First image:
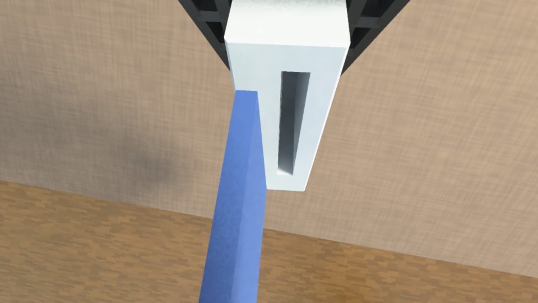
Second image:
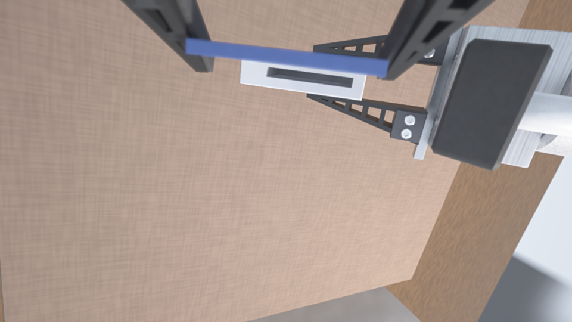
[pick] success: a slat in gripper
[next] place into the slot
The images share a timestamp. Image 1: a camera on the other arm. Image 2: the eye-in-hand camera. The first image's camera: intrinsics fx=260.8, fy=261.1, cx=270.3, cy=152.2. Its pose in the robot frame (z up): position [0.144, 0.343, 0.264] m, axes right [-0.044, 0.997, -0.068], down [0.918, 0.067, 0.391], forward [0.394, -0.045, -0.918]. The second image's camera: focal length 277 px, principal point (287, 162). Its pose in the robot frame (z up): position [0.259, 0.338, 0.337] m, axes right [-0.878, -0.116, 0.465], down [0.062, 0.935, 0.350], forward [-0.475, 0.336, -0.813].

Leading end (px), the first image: (256, 155)
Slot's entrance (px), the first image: (288, 139)
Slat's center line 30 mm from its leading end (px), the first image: (240, 295)
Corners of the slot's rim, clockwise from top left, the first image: (281, 71), (310, 72), (292, 175), (277, 174)
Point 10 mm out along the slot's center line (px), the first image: (287, 171)
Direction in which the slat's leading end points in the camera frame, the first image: [0.08, -0.89, 0.44]
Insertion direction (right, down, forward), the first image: [0.07, -0.88, 0.48]
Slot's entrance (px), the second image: (308, 77)
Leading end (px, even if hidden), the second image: (321, 64)
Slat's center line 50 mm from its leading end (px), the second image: (306, 61)
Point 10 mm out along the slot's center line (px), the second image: (306, 78)
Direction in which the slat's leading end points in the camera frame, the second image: [0.22, -0.31, 0.93]
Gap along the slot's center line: 9.2 mm
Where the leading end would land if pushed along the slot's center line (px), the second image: (322, 64)
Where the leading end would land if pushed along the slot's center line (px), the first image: (259, 123)

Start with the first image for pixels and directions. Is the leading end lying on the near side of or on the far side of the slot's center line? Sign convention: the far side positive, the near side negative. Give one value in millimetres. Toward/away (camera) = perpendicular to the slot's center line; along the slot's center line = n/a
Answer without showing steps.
-6.5

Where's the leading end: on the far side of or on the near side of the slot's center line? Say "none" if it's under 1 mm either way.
Near side

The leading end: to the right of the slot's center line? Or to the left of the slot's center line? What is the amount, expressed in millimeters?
Left, 8.1 mm

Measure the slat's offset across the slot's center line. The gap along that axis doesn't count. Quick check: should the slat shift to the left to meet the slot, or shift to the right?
It should shift to the right.

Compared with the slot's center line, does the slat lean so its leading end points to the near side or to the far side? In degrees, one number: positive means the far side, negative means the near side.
-2

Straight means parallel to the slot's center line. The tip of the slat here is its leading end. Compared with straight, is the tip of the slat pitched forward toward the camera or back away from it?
The tip is pitched forward toward the camera.

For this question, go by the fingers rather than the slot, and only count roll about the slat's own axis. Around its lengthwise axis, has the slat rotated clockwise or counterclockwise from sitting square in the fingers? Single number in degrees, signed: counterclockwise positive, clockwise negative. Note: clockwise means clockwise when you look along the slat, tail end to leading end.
-4
